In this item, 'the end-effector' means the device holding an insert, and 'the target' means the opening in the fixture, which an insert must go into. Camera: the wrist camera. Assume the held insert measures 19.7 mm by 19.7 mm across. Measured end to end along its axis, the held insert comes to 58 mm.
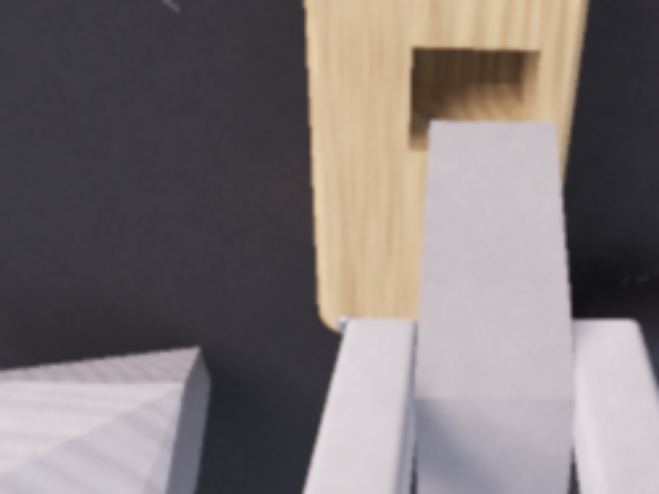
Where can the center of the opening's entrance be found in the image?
(472, 102)
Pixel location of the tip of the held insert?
(491, 172)
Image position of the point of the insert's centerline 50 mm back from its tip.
(493, 402)
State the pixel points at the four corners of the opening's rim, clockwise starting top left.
(410, 46), (541, 49), (529, 154), (408, 151)
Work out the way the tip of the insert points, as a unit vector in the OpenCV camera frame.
[0.00, -0.67, 0.74]
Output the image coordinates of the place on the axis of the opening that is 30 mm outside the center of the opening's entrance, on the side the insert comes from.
(481, 217)
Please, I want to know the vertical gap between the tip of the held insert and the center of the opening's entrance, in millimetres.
14.5 mm
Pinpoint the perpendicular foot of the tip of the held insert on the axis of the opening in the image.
(476, 154)
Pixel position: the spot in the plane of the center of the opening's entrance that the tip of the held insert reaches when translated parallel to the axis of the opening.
(487, 119)
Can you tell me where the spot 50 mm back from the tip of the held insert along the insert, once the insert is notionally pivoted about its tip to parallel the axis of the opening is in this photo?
(513, 407)
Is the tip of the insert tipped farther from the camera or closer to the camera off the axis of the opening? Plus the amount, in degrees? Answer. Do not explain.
Farther, 1.5 deg
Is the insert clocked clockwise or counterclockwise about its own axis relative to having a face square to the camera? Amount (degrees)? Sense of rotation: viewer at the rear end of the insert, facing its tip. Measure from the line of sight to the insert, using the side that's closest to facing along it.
Clockwise, 1.3 deg
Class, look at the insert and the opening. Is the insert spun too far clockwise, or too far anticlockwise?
anticlockwise
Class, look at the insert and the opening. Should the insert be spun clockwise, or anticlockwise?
clockwise
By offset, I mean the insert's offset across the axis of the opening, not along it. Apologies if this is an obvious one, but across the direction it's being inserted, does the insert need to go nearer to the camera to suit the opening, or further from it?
nearer
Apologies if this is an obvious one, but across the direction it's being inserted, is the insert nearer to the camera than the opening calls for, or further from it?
further
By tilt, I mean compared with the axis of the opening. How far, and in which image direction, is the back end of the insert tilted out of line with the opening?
3.0° to the left
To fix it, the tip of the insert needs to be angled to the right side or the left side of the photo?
It needs to be angled to the left side.
